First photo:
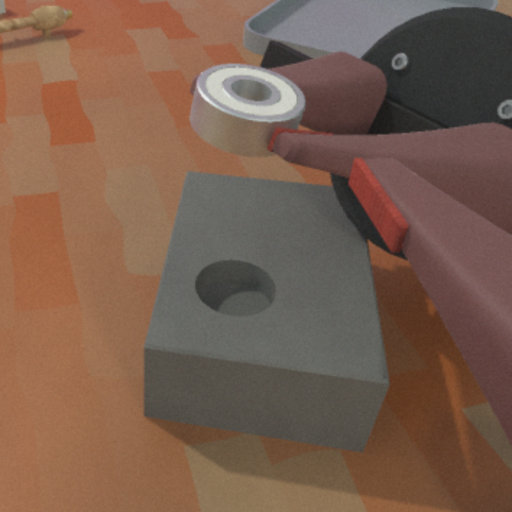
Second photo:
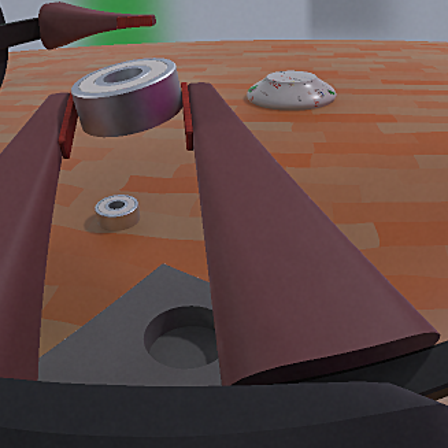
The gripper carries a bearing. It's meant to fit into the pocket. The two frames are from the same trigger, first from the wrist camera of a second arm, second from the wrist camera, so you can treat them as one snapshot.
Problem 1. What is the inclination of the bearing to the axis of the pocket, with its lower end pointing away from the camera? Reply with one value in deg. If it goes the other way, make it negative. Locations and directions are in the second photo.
4.1

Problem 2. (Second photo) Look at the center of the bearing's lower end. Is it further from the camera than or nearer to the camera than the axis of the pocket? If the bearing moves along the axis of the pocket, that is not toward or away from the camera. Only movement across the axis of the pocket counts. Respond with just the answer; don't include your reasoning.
Further

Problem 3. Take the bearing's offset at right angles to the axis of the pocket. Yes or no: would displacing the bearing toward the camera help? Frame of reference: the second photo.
Yes

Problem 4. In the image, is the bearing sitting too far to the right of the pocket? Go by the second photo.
No

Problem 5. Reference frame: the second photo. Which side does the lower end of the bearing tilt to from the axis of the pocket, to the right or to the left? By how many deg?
Right, 7.1 deg

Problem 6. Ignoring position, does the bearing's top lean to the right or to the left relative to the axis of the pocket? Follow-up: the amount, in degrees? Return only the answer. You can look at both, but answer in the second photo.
Left, 7.1 deg

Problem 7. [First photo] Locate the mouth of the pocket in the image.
(235, 286)

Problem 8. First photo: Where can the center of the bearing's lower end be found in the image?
(241, 125)

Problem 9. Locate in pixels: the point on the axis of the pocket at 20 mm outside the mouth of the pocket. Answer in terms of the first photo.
(242, 233)

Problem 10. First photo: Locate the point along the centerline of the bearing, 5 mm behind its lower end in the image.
(247, 105)

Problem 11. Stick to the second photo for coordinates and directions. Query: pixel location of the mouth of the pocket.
(187, 335)

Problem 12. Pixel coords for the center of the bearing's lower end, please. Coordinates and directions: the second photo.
(132, 112)

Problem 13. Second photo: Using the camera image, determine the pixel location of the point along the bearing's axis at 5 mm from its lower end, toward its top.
(126, 91)

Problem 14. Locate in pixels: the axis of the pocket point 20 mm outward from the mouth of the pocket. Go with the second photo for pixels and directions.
(180, 279)

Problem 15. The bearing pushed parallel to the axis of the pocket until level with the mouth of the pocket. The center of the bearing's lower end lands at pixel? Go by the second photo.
(160, 312)

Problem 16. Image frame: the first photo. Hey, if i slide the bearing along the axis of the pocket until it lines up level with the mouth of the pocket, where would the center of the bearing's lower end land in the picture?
(221, 314)
